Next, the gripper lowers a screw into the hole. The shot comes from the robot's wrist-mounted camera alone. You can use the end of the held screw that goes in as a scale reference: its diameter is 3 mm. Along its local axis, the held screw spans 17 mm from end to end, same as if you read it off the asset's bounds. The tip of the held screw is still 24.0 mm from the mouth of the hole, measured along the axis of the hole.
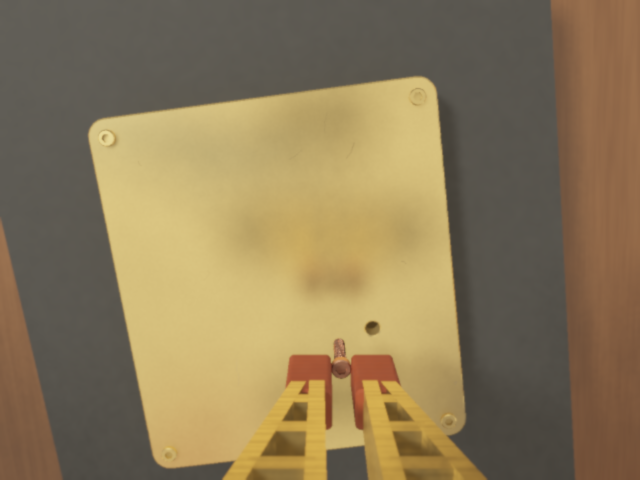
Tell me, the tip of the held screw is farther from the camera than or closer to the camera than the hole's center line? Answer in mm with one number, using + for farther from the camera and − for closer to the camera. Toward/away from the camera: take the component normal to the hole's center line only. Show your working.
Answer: Tip at (338, 343), hole at (372, 328)
Gap along the axis ≈ 24.0 mm
Pushed straight in, it lands at (336, 313)
Its miss has a component of 20.8 px closer to the camera
Scale that way ≈ 3.21 px/mm
Offset = 20.8 / 3.21 = 6.5 mm
Answer: -6.5
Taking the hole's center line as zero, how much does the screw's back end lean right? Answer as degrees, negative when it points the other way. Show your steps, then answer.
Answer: Tip at (338, 343)
10 mm back along its center line: (340, 358)
If it were straight, that would be at (340, 358)
The difference has a component of 0.1 px right
At about 4.16 px/mm, that's 0.1 / 4.16 = 0.0 mm
Its back end leans asin(0.0 / 10) = 0° that way
Answer: 0
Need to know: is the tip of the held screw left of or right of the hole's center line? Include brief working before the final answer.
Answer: Tip at (338, 343), hole at (372, 328)
Gap along the axis ≈ 24.0 mm
Pushed straight in, it lands at (336, 313)
Its miss has a component of 33.2 px left
Scale that way ≈ 3.37 px/mm
Offset = 33.2 / 3.37 = 9.9 mm
Answer: Left
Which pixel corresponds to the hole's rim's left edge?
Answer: (365, 329)
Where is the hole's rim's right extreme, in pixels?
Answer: (380, 327)
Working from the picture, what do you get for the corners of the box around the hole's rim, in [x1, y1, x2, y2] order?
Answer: [365, 321, 380, 335]
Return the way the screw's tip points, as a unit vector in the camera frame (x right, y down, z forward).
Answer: [0.00, -0.19, 0.98]
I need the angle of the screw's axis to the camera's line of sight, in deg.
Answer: 21°
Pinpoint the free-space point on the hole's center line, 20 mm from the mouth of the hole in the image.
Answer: (379, 354)
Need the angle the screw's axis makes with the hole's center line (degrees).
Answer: 0°
